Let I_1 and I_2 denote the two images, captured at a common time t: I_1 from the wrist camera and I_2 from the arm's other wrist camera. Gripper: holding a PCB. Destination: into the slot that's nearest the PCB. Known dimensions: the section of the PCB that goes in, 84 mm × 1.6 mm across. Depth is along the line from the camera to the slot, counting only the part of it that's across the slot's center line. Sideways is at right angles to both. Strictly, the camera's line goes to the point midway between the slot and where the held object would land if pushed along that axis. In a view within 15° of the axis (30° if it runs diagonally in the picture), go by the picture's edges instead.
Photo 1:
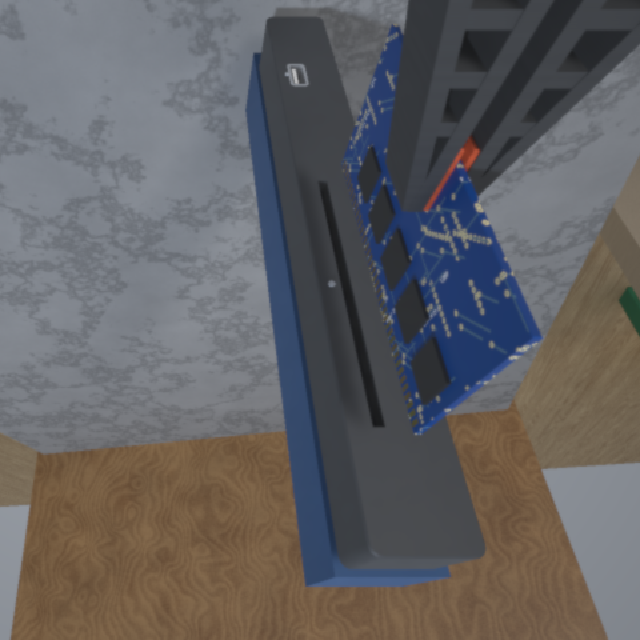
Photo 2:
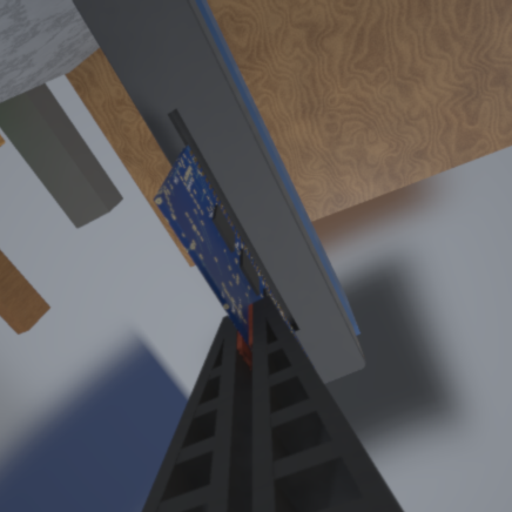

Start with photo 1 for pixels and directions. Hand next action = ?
Shift the PCB 5.6 mm left and 5.3 mm away from the camera. Then guide it straight in.
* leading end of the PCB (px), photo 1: (374, 275)
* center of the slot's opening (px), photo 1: (346, 284)
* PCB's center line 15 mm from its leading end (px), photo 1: (392, 242)
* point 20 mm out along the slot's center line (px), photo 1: (365, 245)
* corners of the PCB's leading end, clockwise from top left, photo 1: (342, 168), (347, 168), (418, 425), (411, 425)
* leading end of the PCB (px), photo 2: (258, 272)
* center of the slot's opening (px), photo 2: (242, 235)
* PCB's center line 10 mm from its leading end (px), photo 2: (258, 286)
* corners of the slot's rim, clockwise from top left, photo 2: (168, 115), (177, 109), (299, 328), (291, 332)
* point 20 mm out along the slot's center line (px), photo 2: (241, 259)
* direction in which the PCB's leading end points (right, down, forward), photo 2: [0.02, -0.56, 0.83]
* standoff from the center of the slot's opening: 16.6 mm
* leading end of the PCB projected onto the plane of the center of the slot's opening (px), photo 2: (257, 252)
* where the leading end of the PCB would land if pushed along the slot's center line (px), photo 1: (356, 305)
